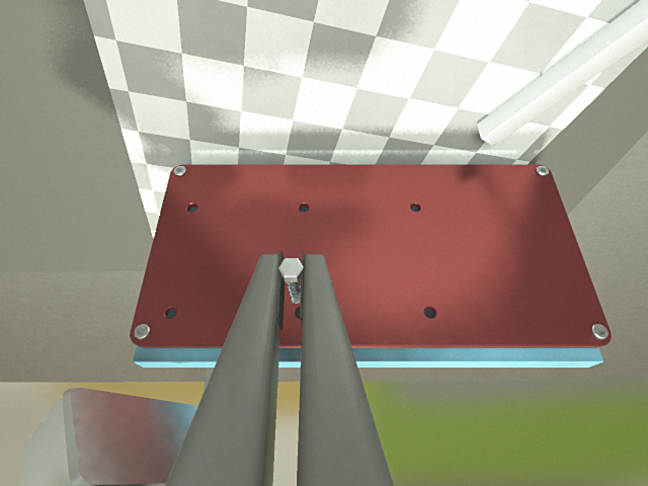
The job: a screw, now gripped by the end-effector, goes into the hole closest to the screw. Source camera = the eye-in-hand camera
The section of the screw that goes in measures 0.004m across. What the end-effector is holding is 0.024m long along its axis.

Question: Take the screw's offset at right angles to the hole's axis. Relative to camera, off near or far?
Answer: Near
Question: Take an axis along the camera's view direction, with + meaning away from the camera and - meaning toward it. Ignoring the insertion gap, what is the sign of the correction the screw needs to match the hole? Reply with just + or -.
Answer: +
